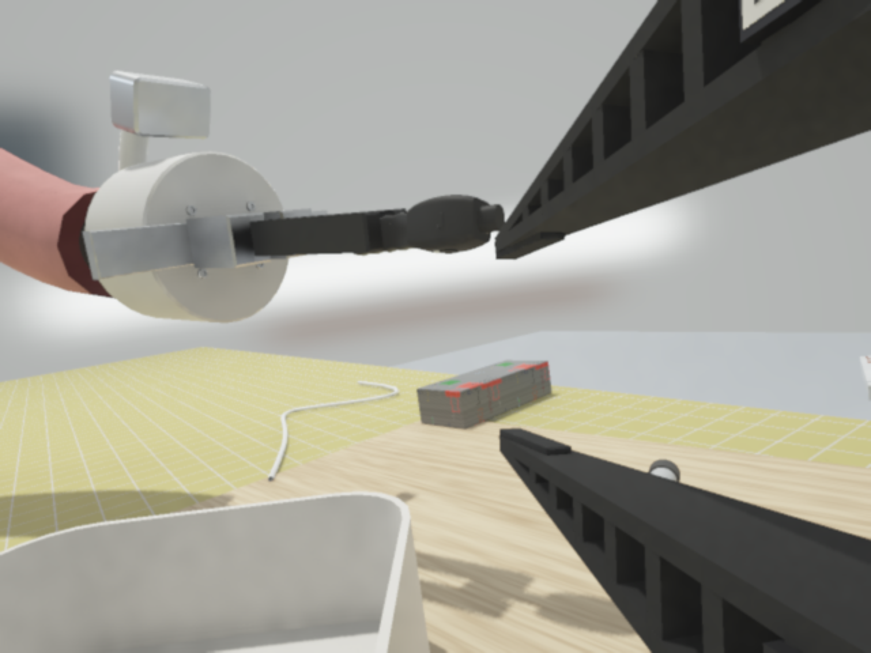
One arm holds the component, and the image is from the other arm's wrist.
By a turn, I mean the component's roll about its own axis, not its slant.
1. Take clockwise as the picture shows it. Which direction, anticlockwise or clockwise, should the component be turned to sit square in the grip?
anticlockwise
